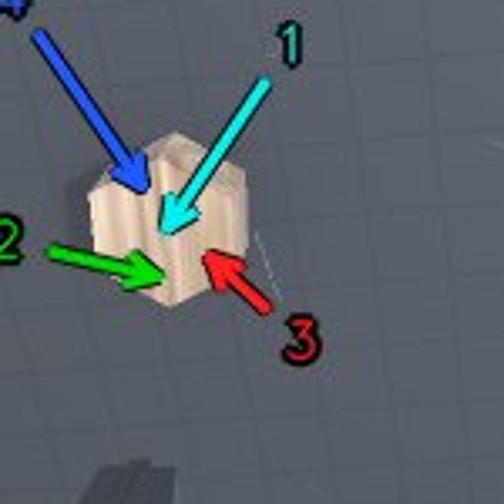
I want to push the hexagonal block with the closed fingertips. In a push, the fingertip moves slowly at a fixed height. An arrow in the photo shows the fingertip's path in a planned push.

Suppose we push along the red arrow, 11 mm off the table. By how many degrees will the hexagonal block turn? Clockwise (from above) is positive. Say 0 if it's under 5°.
0
